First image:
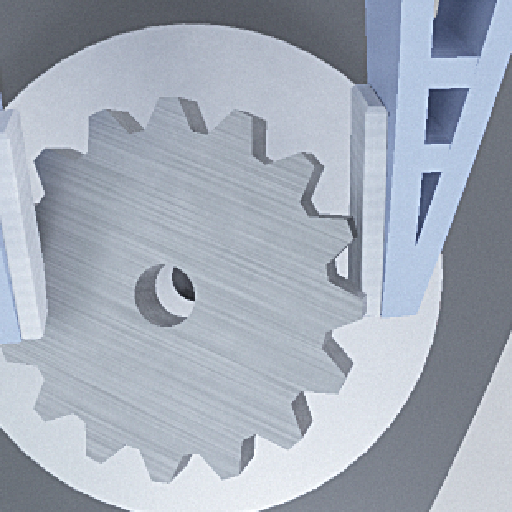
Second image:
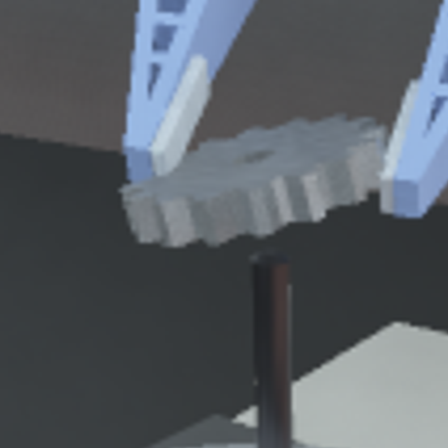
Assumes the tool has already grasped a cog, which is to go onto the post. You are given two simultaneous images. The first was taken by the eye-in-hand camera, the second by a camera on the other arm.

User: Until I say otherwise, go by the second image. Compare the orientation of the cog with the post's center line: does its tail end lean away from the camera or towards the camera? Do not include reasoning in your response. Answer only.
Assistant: away
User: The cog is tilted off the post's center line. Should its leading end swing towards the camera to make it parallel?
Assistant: no
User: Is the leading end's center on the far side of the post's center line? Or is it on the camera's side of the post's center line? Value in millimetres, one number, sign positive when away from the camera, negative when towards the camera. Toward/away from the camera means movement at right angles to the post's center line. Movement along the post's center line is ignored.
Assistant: 0.2
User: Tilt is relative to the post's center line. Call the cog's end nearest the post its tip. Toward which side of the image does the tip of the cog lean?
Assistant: Right
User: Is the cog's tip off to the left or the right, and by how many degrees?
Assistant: The right, 13°
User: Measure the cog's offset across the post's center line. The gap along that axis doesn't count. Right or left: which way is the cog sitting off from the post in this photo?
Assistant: left
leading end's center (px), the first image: (183,287)
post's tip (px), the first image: (195,278)
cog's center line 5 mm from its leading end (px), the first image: (170,293)
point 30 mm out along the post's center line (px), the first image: (178,314)
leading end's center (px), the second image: (264,199)
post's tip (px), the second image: (270,251)
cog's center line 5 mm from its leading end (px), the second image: (256,170)
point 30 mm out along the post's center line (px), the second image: (267,70)
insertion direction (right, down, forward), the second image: [-0.01, 0.95, 0.32]
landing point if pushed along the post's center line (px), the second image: (265,250)
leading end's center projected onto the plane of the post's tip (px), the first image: (188,279)
